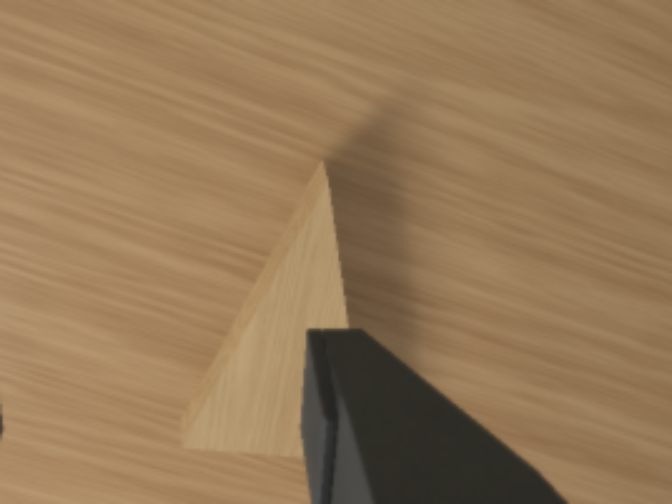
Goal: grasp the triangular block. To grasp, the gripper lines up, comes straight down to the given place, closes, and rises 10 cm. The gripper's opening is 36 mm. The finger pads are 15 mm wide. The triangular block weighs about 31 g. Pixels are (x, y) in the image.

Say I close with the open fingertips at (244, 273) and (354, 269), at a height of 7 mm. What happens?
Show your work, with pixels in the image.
Way in: clear.
The fingers overlap it by 7 mm from their tips.
Width at the pads: 26 mm
Once gripped, the pads press on it about 15° from head-on.
Weight: about 31 g
Center of mass: (288, 359), 36 mm horizontally from the middle of where it's gripped
The pads can hold that.
Answer: It's held firmly, and lifts cleanly.
